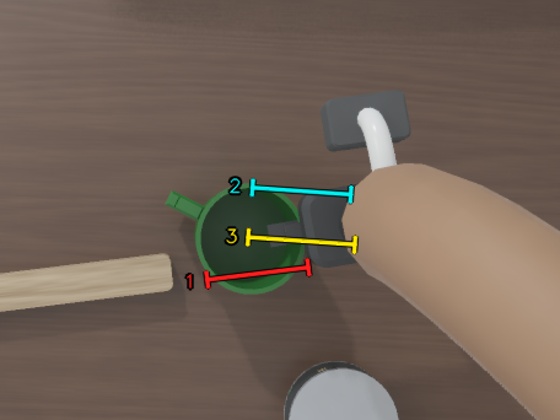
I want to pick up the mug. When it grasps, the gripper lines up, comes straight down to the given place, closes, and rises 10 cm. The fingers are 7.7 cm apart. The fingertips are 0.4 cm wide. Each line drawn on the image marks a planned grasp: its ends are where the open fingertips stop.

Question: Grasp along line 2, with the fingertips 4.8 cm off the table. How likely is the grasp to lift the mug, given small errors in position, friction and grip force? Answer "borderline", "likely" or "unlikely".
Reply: unlikely
